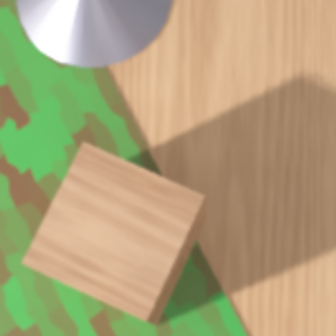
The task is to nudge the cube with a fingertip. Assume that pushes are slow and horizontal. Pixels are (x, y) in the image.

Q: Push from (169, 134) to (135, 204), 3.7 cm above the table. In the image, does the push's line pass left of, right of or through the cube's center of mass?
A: Through it

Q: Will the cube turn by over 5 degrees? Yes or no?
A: No
